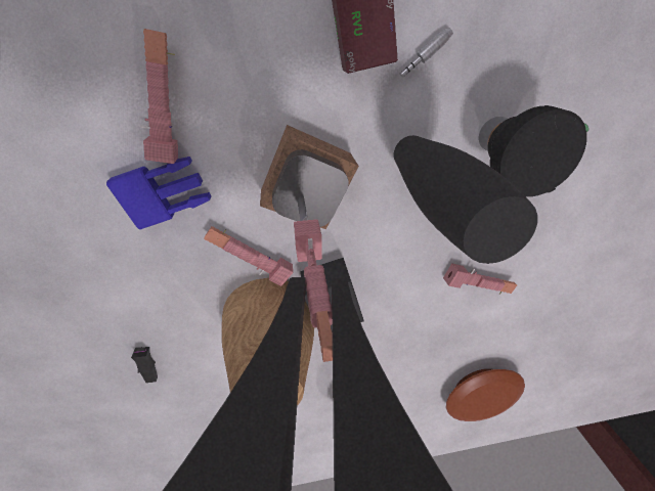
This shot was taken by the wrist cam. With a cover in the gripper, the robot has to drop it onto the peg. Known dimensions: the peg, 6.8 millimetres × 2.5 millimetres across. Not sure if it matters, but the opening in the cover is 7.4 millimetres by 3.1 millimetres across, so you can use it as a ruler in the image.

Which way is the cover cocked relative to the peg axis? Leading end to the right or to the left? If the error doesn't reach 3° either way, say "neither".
neither
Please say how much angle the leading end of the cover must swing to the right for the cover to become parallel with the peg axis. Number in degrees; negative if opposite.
0.5
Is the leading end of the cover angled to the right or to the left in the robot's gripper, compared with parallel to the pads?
left
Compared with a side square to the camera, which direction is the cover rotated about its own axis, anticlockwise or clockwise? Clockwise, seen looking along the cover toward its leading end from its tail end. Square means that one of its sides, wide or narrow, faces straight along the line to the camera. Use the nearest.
clockwise
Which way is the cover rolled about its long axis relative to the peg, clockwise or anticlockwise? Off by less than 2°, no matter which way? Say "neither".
anticlockwise
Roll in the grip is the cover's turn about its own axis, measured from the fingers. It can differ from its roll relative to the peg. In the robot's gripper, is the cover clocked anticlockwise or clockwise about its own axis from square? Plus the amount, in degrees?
anticlockwise, 0.1°
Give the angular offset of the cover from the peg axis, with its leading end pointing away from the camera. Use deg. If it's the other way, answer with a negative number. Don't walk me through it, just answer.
-9.0
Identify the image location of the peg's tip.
(304, 222)
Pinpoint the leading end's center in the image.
(306, 233)
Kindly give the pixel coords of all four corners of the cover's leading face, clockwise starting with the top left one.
(293, 221), (318, 218), (318, 244), (295, 247)
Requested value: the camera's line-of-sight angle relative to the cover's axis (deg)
39.0°
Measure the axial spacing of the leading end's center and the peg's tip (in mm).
11.4 mm
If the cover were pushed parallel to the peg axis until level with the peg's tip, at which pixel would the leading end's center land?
(304, 222)
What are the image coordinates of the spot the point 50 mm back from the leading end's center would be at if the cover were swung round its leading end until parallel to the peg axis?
(318, 302)
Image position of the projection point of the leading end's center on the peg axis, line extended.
(306, 233)
